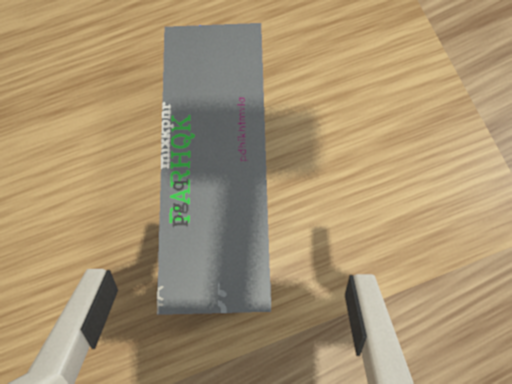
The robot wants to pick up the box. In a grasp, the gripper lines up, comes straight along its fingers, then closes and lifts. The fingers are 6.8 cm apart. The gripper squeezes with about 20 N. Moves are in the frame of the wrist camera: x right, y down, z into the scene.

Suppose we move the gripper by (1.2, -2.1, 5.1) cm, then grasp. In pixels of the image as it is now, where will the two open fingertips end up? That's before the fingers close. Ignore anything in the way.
(187, 203) and (344, 205)

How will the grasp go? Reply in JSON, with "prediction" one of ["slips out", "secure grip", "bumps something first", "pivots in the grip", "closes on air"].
{"prediction": "bumps something first"}

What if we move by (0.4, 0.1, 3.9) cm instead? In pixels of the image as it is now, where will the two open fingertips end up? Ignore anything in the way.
(162, 259) and (331, 262)

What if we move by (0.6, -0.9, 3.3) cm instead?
(164, 235) and (340, 238)

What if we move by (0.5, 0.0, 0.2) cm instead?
(135, 277) and (362, 282)

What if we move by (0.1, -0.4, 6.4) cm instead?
(169, 237) and (313, 240)

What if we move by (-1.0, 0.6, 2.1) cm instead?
(111, 282) and (303, 286)

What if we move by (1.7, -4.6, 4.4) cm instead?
(197, 143) and (361, 145)

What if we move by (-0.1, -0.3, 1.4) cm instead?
(128, 259) and (333, 263)
